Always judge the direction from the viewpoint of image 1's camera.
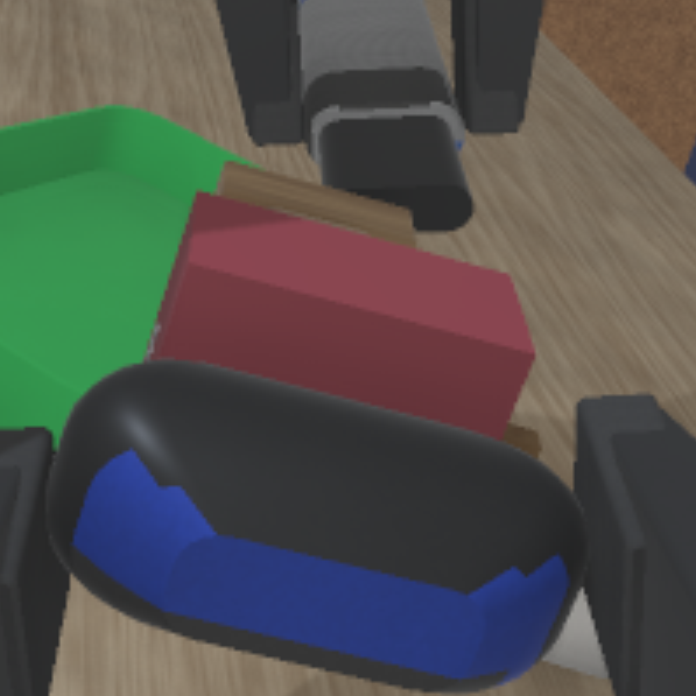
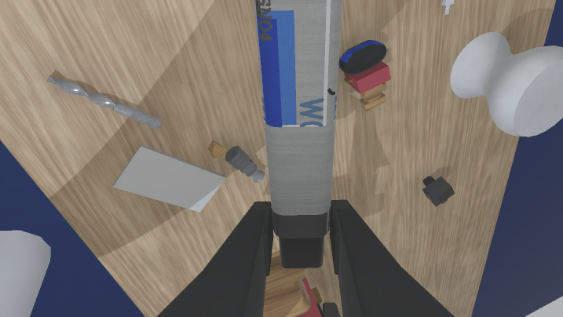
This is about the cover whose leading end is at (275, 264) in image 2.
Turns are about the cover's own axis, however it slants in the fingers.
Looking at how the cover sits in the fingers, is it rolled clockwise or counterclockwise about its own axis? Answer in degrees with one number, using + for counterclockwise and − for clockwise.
-20
